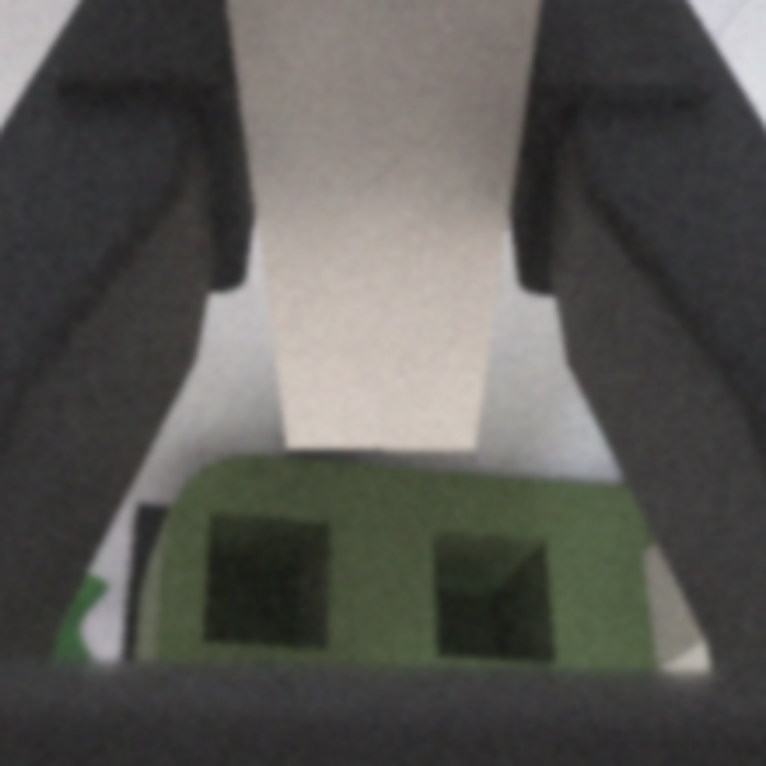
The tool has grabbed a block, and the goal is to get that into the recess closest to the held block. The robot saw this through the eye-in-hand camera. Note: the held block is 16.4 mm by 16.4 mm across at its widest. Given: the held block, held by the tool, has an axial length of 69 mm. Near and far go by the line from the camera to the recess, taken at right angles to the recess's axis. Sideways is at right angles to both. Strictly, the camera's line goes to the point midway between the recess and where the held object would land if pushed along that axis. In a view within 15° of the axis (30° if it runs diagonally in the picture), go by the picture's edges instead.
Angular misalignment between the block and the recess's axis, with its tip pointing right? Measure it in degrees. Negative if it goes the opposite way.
12
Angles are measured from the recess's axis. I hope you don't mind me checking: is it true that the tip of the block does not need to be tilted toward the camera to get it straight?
No
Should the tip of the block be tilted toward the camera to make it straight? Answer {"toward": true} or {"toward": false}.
{"toward": true}
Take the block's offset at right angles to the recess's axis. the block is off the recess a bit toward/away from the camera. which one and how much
toward, 4.9 mm
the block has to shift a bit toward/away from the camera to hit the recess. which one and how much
away, 4.9 mm
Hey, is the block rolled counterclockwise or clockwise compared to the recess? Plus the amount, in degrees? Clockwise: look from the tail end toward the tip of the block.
Clockwise, 1°
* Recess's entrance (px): (268, 579)
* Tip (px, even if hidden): (381, 365)
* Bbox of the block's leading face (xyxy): [298, 293, 463, 443]
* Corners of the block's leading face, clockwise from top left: (304, 293), (458, 295), (463, 443), (298, 441)
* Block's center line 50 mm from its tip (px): (382, 33)
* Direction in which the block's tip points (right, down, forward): [0.02, 0.61, 0.80]
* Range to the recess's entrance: 20.4 cm
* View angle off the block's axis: 24°
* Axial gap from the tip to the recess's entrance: 76.6 mm
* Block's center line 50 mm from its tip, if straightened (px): (568, 38)
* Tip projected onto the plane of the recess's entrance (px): (243, 606)
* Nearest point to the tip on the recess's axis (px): (414, 332)
